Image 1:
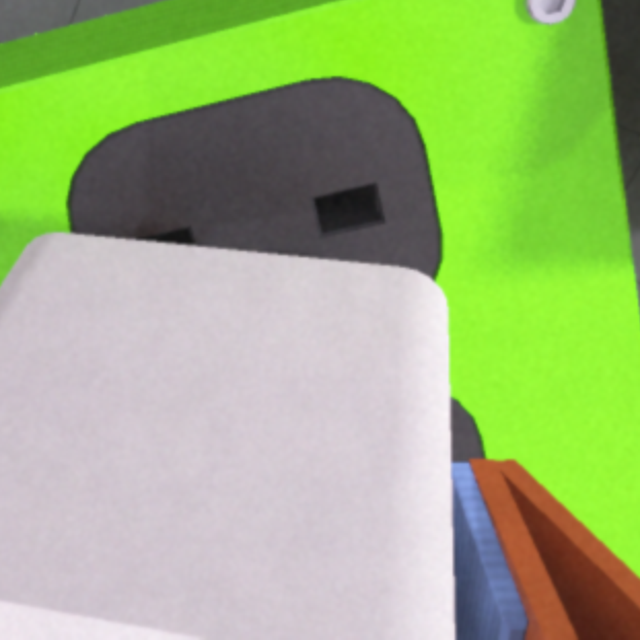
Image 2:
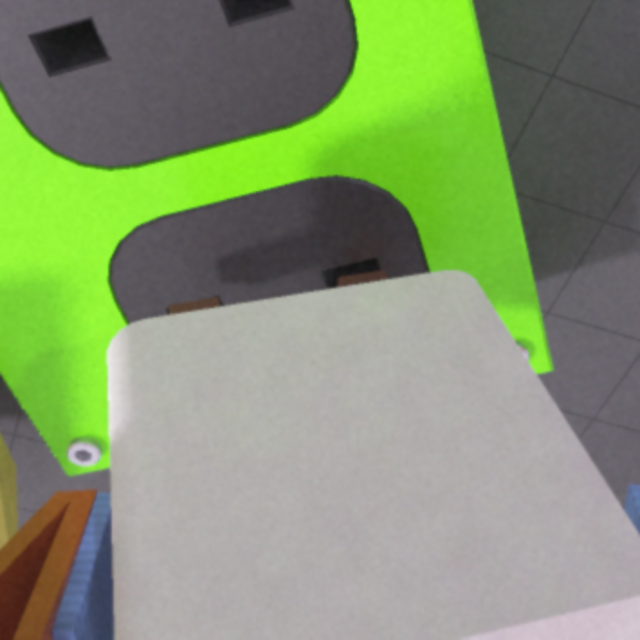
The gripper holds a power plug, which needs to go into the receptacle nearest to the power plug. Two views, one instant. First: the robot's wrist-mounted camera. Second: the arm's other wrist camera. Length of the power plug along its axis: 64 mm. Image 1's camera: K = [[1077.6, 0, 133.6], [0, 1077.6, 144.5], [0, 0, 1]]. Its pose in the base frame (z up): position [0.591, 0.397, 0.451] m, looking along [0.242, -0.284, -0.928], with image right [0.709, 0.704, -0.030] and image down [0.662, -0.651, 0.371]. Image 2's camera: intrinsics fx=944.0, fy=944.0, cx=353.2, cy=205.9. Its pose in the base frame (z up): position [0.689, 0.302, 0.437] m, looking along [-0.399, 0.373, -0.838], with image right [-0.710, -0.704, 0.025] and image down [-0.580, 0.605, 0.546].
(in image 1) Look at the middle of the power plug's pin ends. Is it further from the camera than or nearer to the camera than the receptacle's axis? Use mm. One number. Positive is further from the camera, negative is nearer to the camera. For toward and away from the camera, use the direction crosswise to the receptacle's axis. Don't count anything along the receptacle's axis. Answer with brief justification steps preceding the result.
Image 1: tip at (250, 264), receptacle at (255, 232)
Image 2: tip at (279, 297), receptacle at (275, 298)
Let g be the gap along the axis, d the offset away from image 1's camera, and s the offset to the right in image 1
s ≈ -1.1 mm
In image 1 it looks 3.6 mm out along the axis: 0.45 g + 0.89 d + 0.01 s = 3.6
In image 2 it looks -0.1 mm out along the axis: 0.63 g - 0.75 d + 0.21 s = -0.1
Solving: g = 3.1 mm, d = 2.5 mm
Final answer: 2.5
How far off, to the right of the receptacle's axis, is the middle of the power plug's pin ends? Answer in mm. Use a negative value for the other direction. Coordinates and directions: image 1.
-1.1
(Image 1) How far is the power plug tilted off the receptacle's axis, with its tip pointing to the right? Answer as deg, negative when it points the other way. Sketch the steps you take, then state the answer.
Tip at (250, 264)
50 mm back along its center line: (151, 610)
If it were straight, that would be at (298, 592)
The difference has a component of 149.8 px to the left
At about 13.54 px/mm, that's 149.8 / 13.54 = 11.1 mm
Its rear end leans asin(11.1 / 50) = 13° that way, so its tip points to the right
Final answer: 13
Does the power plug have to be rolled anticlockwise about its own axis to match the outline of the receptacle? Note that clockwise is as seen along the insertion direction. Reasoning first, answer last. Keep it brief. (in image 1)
Across its tip, its midline runs from (131, 252) to (375, 277)
Matched to the receptacle, that would run from (136, 278) to (373, 250)
So it's rolled about 14° clockwise
Final answer: Yes
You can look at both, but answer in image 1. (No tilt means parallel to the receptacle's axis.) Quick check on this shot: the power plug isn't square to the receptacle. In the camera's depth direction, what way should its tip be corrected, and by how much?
Away from the camera, 2°
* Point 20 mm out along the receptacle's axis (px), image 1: (270, 321)
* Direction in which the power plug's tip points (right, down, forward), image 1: [0.24, -0.42, 0.87]
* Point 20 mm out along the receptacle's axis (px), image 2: (268, 405)
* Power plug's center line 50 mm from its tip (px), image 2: (377, 620)
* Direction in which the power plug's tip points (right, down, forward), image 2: [-0.24, -0.47, 0.85]
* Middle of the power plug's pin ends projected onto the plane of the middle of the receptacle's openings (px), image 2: (280, 282)
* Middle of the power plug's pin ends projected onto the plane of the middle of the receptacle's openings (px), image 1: (248, 252)
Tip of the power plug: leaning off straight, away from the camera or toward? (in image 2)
Away
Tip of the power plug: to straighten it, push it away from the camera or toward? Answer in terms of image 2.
Toward
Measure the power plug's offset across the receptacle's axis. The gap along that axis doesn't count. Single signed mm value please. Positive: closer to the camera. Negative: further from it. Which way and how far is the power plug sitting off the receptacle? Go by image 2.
2.7
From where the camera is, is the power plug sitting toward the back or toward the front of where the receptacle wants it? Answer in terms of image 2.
front
